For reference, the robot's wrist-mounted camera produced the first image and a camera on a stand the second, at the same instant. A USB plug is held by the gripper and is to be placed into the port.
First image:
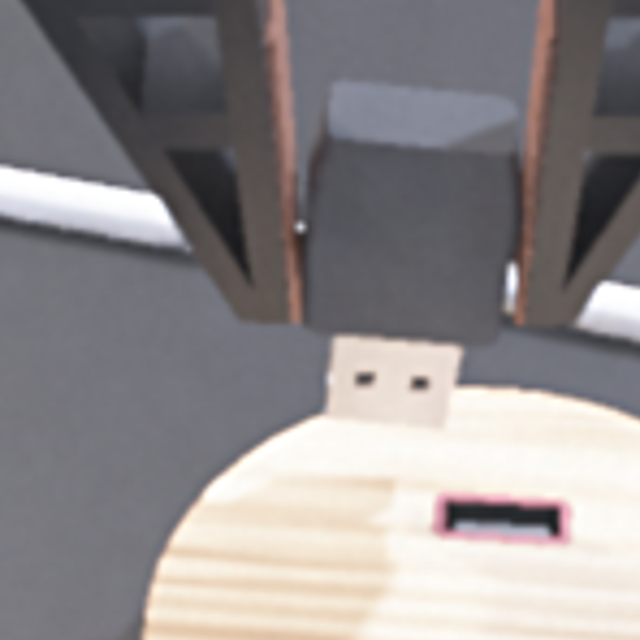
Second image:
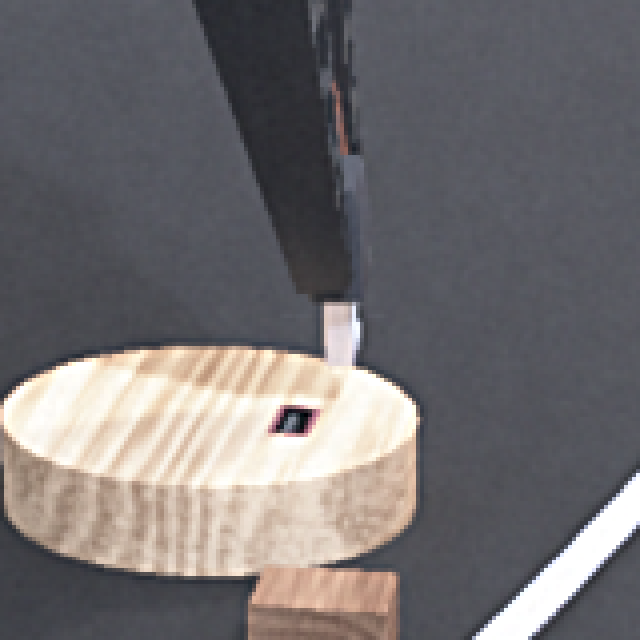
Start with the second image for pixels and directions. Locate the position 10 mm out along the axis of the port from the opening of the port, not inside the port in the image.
x=294, y=361

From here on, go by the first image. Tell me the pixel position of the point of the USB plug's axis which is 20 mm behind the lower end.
x=409, y=233

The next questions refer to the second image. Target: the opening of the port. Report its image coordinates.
x=294, y=421

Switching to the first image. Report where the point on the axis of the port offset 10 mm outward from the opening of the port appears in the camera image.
x=511, y=441

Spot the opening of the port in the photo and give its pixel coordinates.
x=502, y=518

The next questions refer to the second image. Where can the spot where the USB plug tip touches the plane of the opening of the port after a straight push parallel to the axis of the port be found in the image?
x=342, y=398

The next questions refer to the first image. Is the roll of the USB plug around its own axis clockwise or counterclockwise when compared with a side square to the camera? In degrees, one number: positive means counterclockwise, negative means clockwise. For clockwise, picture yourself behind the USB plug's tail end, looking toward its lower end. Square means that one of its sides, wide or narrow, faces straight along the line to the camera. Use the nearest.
4

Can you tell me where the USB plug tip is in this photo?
x=387, y=410

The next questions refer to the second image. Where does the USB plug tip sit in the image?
x=342, y=352

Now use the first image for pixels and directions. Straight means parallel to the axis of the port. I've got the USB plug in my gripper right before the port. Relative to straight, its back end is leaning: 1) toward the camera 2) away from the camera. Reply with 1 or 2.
1

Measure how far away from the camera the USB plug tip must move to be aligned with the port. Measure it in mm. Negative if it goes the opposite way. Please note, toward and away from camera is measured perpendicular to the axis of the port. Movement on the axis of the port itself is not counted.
-6

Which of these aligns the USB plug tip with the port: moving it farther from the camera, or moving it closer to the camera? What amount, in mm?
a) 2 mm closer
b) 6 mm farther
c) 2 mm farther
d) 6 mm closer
d

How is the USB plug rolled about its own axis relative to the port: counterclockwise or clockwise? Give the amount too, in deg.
3° counterclockwise

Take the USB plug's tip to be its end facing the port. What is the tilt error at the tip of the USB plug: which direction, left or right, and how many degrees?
Left, 5°

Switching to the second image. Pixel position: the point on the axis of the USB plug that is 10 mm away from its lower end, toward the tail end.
x=340, y=295

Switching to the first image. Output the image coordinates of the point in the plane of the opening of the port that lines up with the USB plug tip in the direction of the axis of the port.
x=386, y=470
